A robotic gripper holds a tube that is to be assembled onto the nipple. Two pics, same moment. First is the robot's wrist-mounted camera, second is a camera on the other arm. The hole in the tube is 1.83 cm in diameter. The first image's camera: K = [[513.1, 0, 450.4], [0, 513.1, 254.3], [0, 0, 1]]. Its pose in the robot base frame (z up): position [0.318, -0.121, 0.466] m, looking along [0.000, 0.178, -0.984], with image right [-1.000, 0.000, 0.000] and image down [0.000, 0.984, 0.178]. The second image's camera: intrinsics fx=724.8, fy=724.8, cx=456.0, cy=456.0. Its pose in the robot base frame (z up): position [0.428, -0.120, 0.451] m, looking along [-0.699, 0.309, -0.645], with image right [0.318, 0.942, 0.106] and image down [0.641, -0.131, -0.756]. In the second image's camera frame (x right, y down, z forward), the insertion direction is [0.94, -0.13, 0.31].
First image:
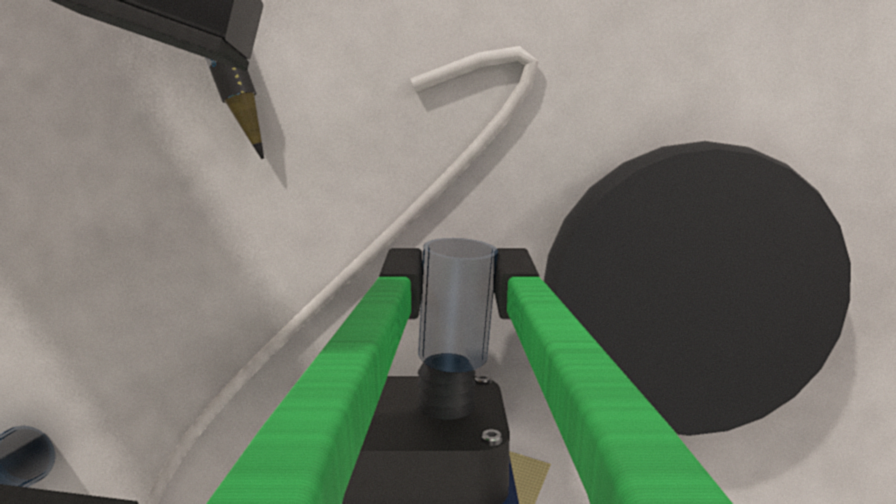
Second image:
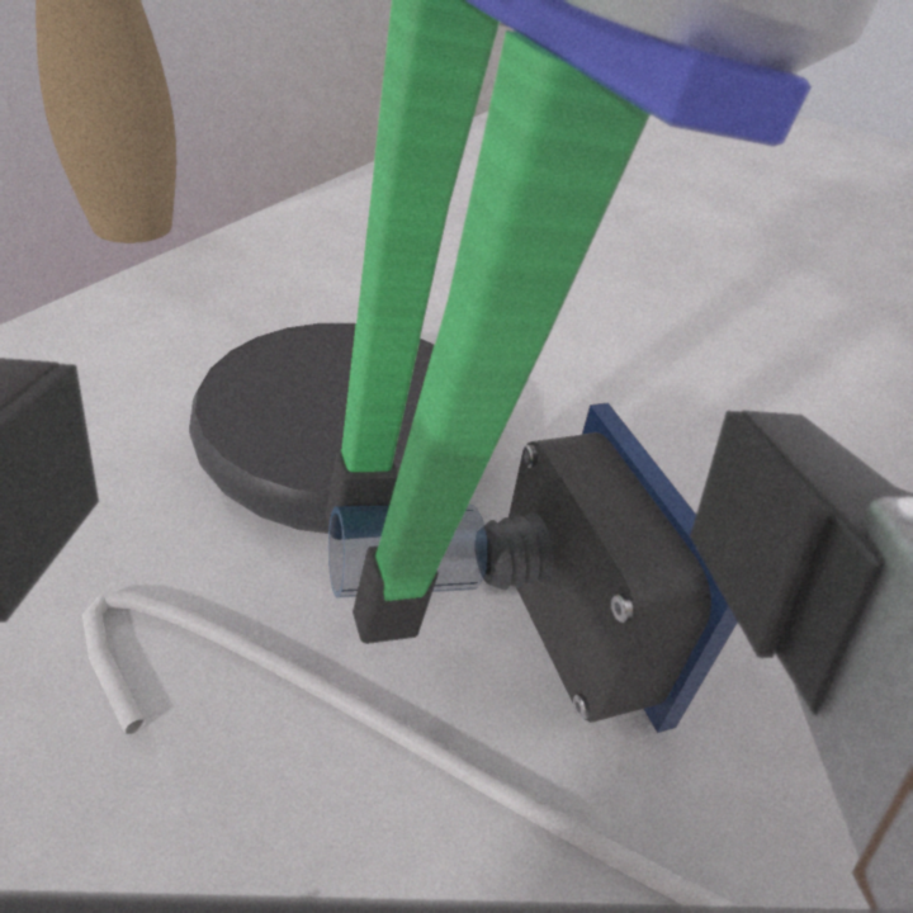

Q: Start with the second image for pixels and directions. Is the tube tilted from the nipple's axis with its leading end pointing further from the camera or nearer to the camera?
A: Further

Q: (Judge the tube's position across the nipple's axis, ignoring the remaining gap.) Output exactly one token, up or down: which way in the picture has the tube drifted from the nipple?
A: up

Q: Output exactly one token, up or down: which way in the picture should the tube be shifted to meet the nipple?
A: down

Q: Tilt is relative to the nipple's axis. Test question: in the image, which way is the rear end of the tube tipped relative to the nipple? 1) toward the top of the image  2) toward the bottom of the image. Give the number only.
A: 1

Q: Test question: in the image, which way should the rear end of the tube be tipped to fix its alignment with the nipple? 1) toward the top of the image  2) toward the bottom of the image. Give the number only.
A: 2

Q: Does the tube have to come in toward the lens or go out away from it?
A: out
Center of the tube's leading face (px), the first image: (452, 354)
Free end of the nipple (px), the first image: (446, 361)
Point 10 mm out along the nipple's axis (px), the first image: (446, 330)
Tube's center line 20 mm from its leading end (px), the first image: (457, 293)
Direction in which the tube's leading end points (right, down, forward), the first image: [-0.07, 0.95, 0.30]
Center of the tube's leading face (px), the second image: (472, 546)
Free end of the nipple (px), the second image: (484, 557)
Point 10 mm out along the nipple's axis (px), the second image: (447, 564)
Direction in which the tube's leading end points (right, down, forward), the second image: [0.94, 0.01, 0.34]
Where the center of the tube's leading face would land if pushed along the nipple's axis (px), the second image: (483, 544)
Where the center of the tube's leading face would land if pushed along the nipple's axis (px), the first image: (452, 364)
